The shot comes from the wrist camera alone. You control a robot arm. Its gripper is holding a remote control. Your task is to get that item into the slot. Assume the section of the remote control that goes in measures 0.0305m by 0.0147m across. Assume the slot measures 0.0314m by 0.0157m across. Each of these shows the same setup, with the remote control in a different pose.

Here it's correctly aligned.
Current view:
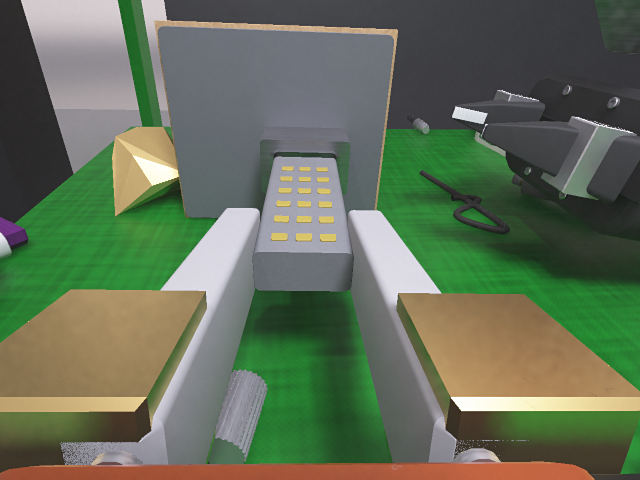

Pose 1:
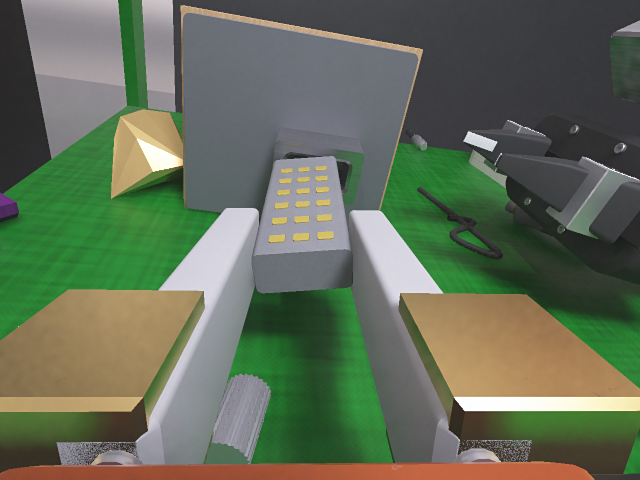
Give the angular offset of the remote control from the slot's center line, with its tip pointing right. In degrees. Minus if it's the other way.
0
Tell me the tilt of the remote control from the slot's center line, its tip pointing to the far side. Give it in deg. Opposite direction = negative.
0
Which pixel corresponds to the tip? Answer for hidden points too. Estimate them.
(305, 172)

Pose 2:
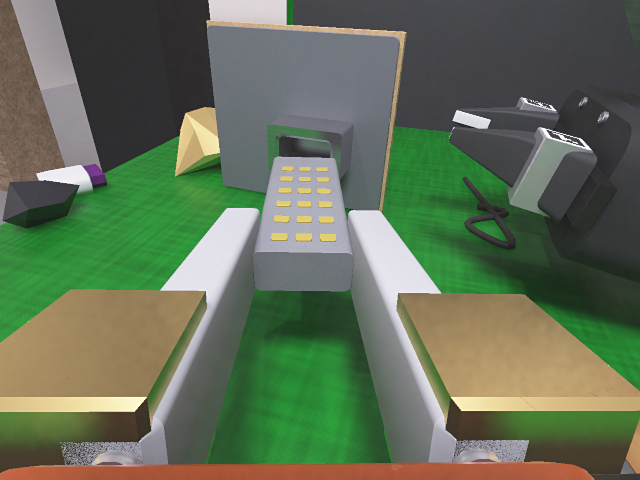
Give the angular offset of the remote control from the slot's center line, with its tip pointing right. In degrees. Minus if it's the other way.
-21
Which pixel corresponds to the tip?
(304, 171)
